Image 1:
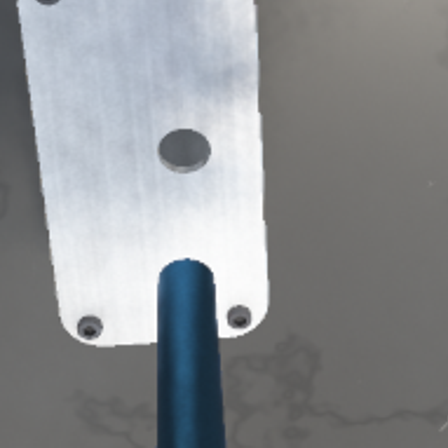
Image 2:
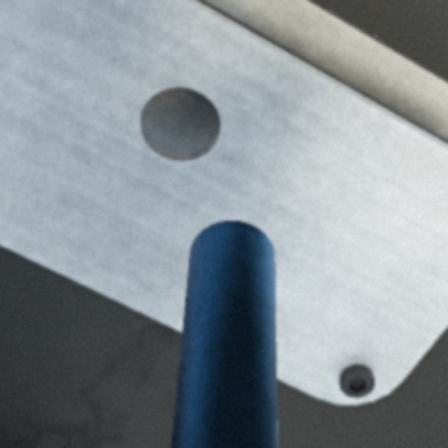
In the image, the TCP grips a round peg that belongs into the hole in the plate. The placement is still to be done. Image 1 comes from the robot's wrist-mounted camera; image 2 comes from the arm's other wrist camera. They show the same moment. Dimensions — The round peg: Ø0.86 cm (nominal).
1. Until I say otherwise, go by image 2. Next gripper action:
Shift the round peg 6.6 mm left and 3.7 mm closer to the camera. Then guide it straight in.
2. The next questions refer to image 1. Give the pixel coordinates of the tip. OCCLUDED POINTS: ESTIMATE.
(186, 281)
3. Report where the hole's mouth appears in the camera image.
(184, 151)
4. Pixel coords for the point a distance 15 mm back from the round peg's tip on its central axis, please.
(188, 364)
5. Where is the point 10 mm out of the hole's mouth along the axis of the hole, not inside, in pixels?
(185, 190)
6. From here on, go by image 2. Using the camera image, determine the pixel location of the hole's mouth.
(180, 124)
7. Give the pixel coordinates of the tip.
(232, 257)
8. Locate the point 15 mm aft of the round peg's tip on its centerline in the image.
(228, 344)
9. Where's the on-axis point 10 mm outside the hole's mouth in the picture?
(175, 166)
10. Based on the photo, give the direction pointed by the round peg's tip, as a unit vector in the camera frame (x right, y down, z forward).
[-0.01, -0.57, 0.82]
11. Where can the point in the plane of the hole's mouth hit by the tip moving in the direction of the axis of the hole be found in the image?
(236, 160)
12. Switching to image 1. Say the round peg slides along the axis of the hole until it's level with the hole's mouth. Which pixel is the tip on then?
(183, 188)
